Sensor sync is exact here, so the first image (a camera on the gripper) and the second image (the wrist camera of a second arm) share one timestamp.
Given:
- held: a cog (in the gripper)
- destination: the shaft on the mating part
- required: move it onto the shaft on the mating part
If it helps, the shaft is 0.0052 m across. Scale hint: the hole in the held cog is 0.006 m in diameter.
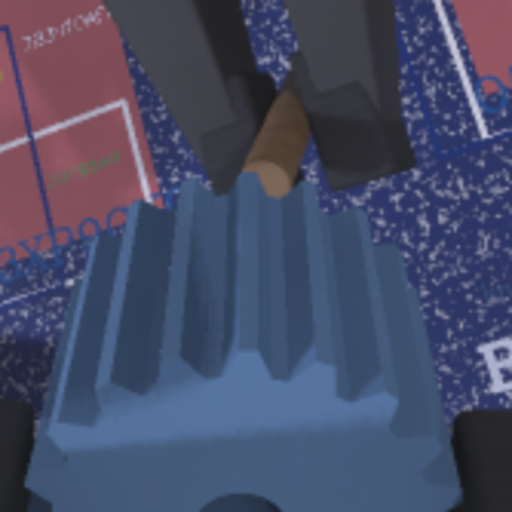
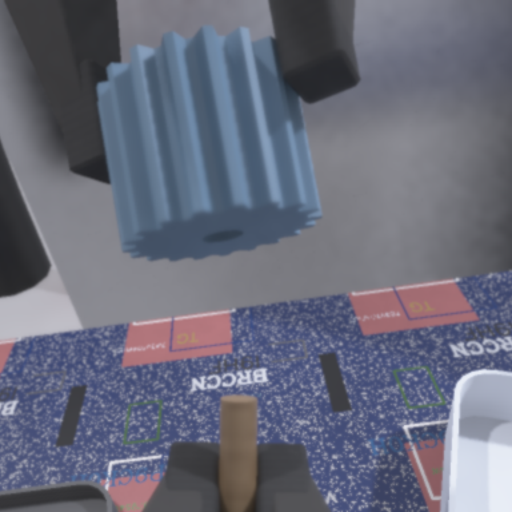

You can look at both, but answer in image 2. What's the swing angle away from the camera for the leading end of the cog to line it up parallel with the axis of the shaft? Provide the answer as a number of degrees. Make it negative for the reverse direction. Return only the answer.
6
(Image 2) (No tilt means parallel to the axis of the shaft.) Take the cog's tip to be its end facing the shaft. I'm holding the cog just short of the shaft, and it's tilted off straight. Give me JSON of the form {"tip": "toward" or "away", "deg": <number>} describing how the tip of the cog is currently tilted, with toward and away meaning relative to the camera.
{"tip": "toward", "deg": 6}
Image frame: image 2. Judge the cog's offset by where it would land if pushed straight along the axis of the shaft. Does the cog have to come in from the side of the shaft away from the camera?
Yes
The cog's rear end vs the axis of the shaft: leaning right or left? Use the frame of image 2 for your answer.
left
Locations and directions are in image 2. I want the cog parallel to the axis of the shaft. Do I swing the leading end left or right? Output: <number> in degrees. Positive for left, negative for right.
11
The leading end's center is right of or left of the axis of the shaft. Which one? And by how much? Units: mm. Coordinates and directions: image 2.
3 mm left
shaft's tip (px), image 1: (264, 184)
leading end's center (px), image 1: (243, 324)
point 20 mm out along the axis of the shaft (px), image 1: (215, 298)
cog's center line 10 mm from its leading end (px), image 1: (242, 407)
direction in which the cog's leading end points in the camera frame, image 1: [0.04, -0.45, 0.89]
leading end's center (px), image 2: (222, 236)
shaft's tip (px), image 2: (239, 398)
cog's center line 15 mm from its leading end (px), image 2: (204, 134)
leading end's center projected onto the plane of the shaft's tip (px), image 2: (220, 396)
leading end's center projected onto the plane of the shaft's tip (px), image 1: (294, 188)
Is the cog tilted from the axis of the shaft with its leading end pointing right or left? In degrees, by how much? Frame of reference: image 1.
12° left
